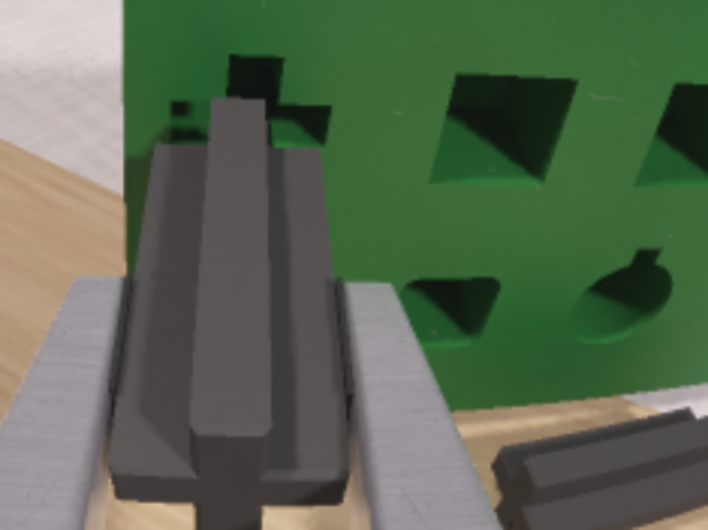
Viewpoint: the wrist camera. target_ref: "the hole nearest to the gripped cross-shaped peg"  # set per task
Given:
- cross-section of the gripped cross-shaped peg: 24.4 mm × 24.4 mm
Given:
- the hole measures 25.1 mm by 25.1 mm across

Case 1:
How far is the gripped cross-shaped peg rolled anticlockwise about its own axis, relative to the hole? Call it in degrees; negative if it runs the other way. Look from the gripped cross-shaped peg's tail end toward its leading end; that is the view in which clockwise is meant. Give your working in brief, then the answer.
Across its leading end, its midline runs from (161, 160) to (312, 164)
Matched to the hole, that would run from (161, 157) to (312, 167)
So it's rolled about 3° anticlockwise
So: +3

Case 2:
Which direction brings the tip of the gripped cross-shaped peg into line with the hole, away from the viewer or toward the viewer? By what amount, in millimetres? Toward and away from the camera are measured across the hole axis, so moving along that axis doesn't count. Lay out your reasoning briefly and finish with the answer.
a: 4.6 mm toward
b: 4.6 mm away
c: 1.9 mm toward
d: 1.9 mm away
Leading end at (236, 162), hole at (250, 125)
Gap along the axis ≈ 7.0 mm
Pushed straight in, it lands at (234, 136)
Its miss has a component of 9.6 px away from the viewer
Scale that way ≈ 5.18 px/mm
Offset = 9.6 / 5.18 = 1.9 mm
So: c

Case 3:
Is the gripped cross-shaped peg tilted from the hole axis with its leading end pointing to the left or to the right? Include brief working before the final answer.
Leading end at (236, 162)
50 mm back along its center line: (229, 453)
If it were straight, that would be at (260, 448)
The difference has a component of 31.4 px to the left
At about 9.46 px/mm, that's 31.4 / 9.46 = 3.3 mm
Its tail end leans asin(3.3 / 50) = 4° that way, so its leading end points to the right
So: Right

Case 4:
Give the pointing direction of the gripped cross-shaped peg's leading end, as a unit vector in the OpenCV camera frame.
[0.00, -0.57, 0.82]

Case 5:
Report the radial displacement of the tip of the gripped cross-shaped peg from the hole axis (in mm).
3.2
